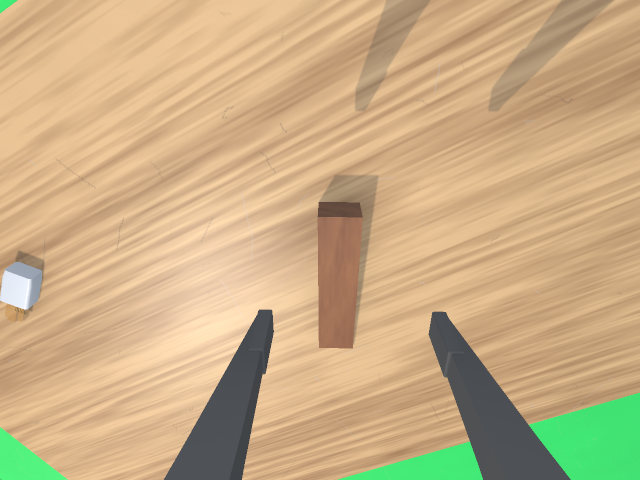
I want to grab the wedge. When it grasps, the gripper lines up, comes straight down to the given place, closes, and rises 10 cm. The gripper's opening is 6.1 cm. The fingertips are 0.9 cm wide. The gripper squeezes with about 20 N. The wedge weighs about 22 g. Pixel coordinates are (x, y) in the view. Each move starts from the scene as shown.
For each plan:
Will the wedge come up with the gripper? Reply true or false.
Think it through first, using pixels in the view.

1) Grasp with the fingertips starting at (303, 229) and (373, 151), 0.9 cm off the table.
Way in: clear.
The fingers overlap it by 1.4 cm from their tips.
They only catch its edge, so the first finger pushes it aside.
Answer: false

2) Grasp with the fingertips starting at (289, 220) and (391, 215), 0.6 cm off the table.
Way in: clear.
The fingers overlap it by 1.7 cm from their tips.
Width at the pads: 2.4 cm
Once gripped, the pads press on it head-on.
Weight: about 22 g
Center of mass: (337, 268), 3.4 cm horizontally from the middle of where it's gripped
The pads can hold that.
Answer: true

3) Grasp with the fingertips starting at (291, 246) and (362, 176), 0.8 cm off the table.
Way in: clear.
The fingers overlap it by 1.5 cm from their tips.
They meet a corner or a slope.
That's too steep for friction to hold.
Answer: false
